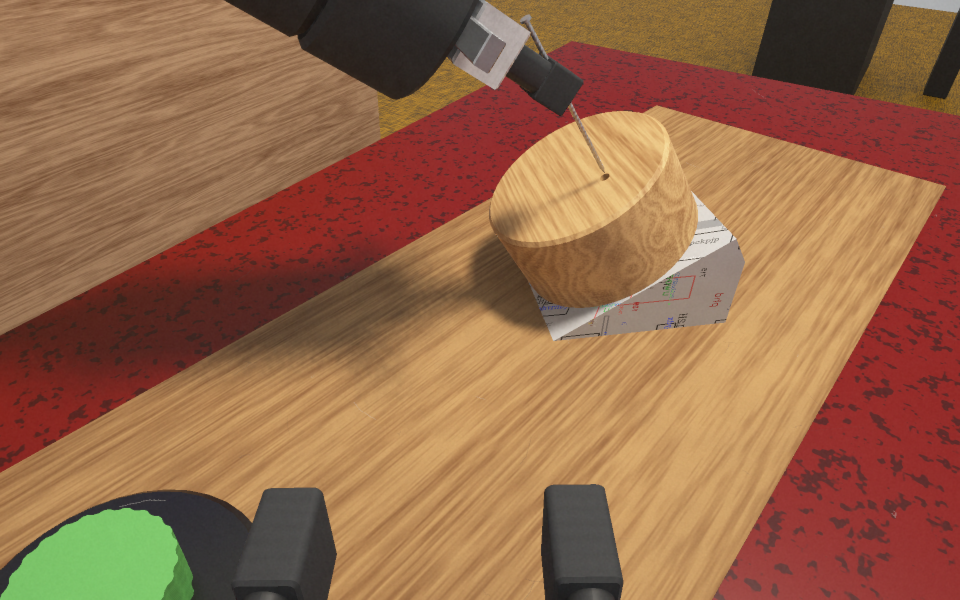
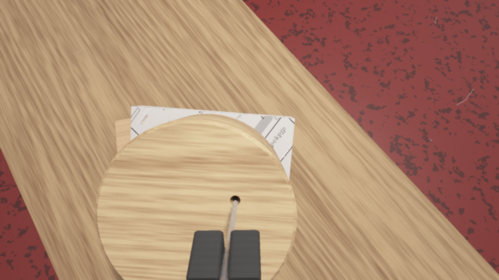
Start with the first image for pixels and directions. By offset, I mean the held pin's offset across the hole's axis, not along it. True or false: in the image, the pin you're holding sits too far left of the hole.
False
